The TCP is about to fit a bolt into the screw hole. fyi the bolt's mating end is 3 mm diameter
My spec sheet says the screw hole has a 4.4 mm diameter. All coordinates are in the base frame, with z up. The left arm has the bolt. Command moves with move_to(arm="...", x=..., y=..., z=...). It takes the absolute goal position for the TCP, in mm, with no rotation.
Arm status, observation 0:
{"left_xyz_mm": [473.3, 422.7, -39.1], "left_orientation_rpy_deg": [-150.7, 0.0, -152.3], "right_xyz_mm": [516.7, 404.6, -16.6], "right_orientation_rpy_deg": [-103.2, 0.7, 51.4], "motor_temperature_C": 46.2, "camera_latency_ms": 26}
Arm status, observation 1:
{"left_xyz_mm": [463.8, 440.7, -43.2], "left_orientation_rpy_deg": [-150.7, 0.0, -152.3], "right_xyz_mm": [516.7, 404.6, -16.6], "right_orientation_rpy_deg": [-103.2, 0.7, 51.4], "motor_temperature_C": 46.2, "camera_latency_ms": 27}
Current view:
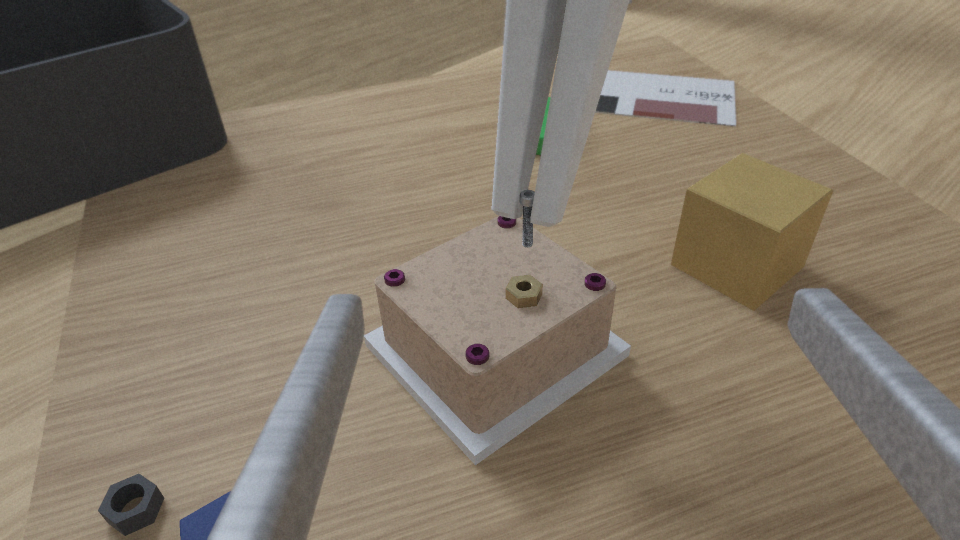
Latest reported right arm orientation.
[-103.2, 0.7, 51.4]

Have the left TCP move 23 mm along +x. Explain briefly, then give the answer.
Now at [463.8, 440.7, -43.2]
Move by [23.0, 0.0, 0.0]
x: 463.8 + 23.0 = 486.8
y: 440.7 + 0.0 = 440.7
z: -43.2 + 0.0 = -43.2
Answer: move_to(arm="left", x=486.8, y=440.7, z=-43.2)

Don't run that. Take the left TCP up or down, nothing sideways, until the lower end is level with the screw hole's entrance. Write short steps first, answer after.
Now at [463.8, 440.7, -43.2]
Move by [0.0, 0.0, -13.4]
x: 463.8 + 0.0 = 463.8
y: 440.7 + 0.0 = 440.7
z: -43.2 - 13.4 = -56.6
Answer: move_to(arm="left", x=463.8, y=440.7, z=-56.6)
